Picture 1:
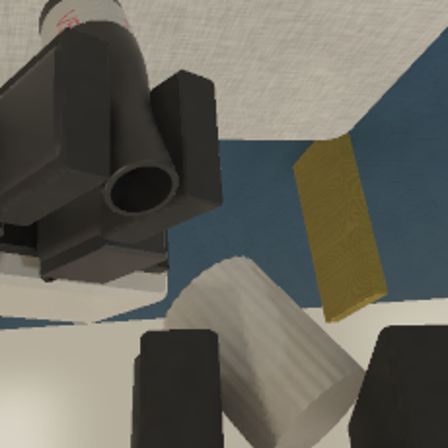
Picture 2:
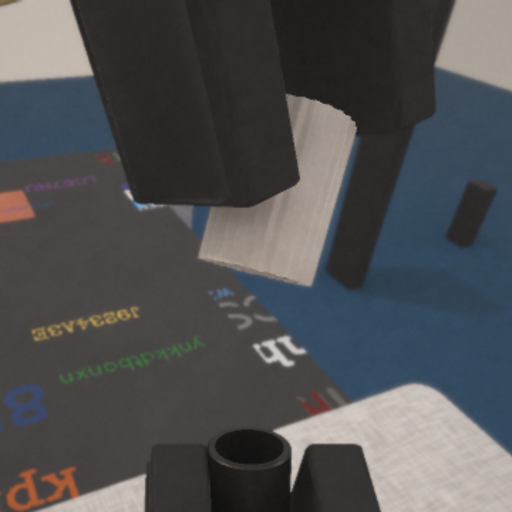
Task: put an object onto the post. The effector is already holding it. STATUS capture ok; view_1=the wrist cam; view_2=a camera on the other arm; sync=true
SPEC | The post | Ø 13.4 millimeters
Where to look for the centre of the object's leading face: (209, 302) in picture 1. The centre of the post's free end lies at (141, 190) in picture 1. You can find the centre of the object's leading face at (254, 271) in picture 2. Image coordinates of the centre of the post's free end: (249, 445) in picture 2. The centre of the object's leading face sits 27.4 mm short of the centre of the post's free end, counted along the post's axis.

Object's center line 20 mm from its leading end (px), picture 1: (304, 404)
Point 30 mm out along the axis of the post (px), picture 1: (192, 332)
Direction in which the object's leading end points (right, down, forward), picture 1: [-0.61, -0.58, 0.53]
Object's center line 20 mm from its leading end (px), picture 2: (290, 137)
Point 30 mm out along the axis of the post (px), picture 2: (248, 259)
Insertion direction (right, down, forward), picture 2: [0.05, 0.95, 0.32]
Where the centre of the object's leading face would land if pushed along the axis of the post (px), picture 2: (254, 433)
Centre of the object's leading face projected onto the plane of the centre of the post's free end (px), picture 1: (160, 175)

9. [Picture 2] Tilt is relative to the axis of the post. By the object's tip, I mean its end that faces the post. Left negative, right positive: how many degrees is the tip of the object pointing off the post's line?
-15°

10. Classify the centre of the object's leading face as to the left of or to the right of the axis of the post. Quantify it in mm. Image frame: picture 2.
Right, 0.8 mm

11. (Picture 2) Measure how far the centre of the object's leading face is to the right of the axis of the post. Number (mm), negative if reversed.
+0.8

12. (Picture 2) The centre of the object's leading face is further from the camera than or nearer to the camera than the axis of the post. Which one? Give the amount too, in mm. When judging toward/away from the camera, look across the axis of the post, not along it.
Further, 4.1 mm

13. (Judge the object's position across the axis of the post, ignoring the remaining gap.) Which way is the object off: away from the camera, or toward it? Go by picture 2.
away

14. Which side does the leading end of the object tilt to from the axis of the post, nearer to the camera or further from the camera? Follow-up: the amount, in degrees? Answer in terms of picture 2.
Nearer, 14 degrees
